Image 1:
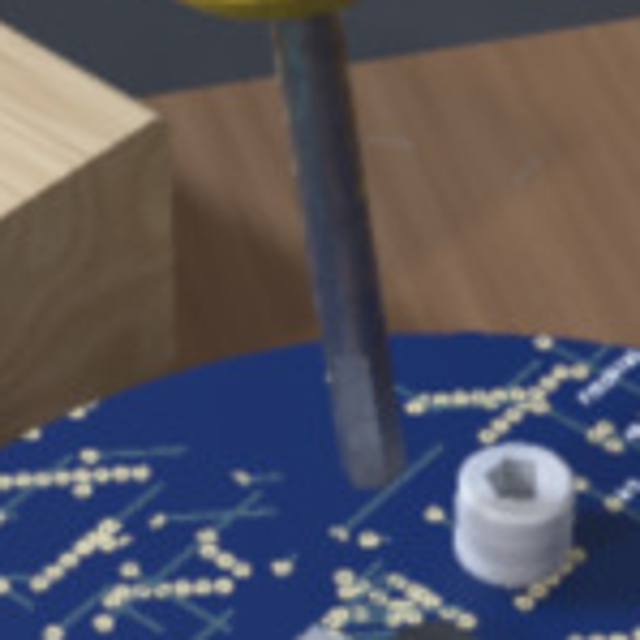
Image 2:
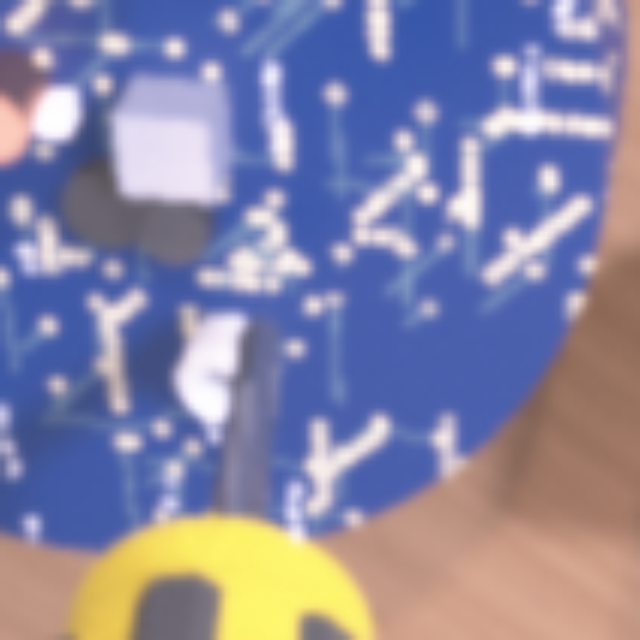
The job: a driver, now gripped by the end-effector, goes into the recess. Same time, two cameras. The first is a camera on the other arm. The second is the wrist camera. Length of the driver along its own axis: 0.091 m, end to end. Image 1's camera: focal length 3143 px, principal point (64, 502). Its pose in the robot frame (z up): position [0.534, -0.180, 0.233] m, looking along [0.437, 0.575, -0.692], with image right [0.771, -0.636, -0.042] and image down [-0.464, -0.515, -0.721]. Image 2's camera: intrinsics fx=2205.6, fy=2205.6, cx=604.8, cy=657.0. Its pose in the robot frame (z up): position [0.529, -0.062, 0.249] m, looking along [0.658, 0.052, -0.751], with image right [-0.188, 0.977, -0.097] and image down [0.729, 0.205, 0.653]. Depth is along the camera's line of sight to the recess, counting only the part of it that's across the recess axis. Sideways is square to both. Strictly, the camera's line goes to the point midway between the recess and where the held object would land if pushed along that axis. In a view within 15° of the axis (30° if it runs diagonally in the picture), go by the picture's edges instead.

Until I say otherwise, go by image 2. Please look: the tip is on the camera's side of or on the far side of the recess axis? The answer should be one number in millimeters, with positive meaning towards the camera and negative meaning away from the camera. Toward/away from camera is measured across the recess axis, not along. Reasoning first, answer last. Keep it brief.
Image 2: tip at (260, 335), recess at (218, 388)
Image 1: tip at (375, 472), recess at (517, 479)
Let g be the gap along the axis, d the offset away from image 2's camera, and s the offset to the right in image 2
s ≈ 1.5 mm
In image 2 it looks -5.1 mm out along the axis: 0.61 g + 0.8 d - 0.01 s = -5.1
In image 1 it looks -8.3 mm across the axis (right is positive): 0.81 d - 0.58 s = -8.3
Solving: g = 3.7 mm, d = -9.2 mm
Answer: 9.2
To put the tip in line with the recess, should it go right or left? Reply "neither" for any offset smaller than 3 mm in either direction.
neither
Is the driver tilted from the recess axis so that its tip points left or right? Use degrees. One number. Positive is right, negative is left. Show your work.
Tip at (260, 335)
30 mm back along its center line: (231, 563)
If it were straight, that would be at (166, 574)
The difference has a component of 56.2 px right
At about 14.94 px/mm, that's 56.2 / 14.94 = 3.8 mm
Its tail end leans asin(3.8 / 30) = 7° that way, so its tip points left
Answer: -7
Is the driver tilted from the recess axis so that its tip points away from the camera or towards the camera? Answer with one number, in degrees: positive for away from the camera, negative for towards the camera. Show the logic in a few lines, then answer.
If it were straight, the driver would be seen about 36° from end-on
It's seen about 31° from end-on
Its tail end leans 36 - 31 = 5° towards the camera, so its tip points away from the camera
Answer: 5
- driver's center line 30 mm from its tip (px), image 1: (308, 37)
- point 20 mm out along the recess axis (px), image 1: (538, 217)
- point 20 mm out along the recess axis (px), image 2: (157, 537)
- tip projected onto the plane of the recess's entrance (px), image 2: (269, 311)
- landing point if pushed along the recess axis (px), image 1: (373, 514)
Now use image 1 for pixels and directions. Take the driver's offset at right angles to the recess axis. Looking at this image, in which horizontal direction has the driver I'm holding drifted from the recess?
To the left.
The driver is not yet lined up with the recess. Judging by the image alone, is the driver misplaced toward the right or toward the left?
Toward the left
